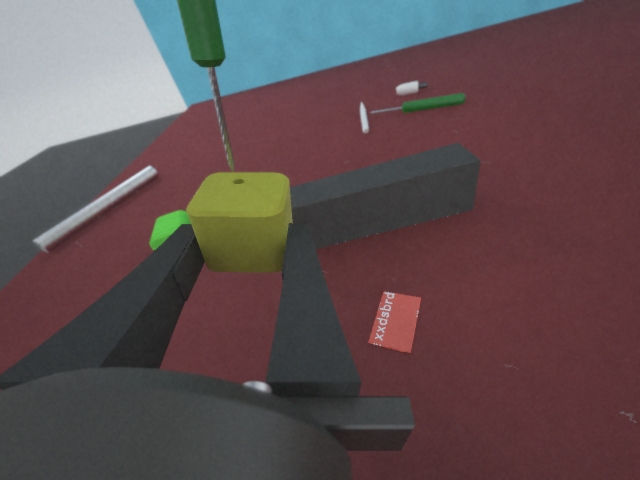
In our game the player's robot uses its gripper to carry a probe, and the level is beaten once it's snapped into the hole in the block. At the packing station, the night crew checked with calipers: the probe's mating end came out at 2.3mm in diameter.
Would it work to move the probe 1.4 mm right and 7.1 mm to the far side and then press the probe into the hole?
No. That move goes the wrong way. Tilt the probe's rear end 2 degrees to the near side, pivoting on its leading end. Move the probe 1.4 mm right and 7.1 mm to the near side. Then slide it straight in.
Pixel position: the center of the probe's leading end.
(233, 172)
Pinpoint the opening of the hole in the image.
(238, 180)
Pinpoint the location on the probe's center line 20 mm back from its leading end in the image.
(221, 115)
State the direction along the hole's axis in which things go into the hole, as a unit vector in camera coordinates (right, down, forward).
[0.00, 0.75, 0.66]
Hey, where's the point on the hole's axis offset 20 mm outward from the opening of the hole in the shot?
(226, 122)
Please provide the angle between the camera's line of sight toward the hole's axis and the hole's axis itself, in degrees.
63
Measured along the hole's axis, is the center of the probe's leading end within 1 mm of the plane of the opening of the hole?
yes
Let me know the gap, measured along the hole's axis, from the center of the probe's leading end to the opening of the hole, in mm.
0.2
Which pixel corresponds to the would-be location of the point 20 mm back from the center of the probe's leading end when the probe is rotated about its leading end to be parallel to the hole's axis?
(221, 115)
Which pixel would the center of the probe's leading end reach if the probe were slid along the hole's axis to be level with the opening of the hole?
(233, 172)
